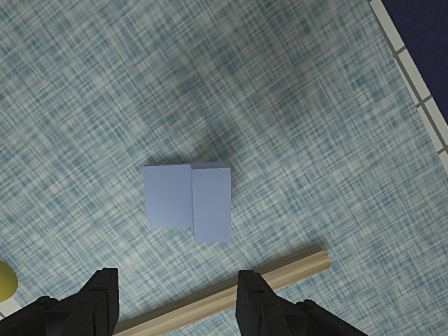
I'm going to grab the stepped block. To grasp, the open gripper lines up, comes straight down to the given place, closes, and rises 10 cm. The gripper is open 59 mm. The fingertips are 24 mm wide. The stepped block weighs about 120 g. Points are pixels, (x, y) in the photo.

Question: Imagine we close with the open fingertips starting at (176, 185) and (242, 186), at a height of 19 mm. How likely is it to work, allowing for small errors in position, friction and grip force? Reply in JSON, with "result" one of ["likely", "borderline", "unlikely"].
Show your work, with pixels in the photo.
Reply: Way in: clear.
The fingers overlap it by 38 mm from their tips.
Width at the pads: 29 mm
Once gripped, the pads press on it head-on.
Weight: about 120 g
Center of mass: (197, 198), 14 mm horizontally from the middle of where it's gripped
The pads can hold that.
Answer: {"result": "likely"}
